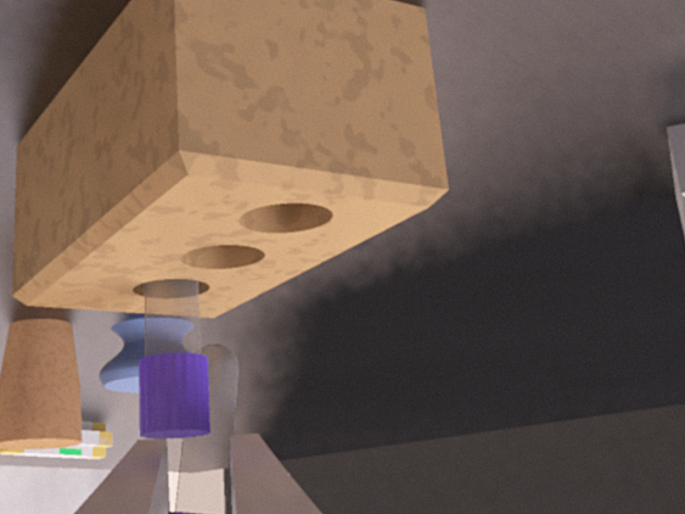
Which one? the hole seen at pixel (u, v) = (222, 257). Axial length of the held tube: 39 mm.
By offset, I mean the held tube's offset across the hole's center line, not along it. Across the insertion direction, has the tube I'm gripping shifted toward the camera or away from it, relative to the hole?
It has shifted away from the camera.
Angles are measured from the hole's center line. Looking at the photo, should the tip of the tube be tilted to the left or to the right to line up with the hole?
To the left.
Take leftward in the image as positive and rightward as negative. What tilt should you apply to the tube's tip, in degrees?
8°
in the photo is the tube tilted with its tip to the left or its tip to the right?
right
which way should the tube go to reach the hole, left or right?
right
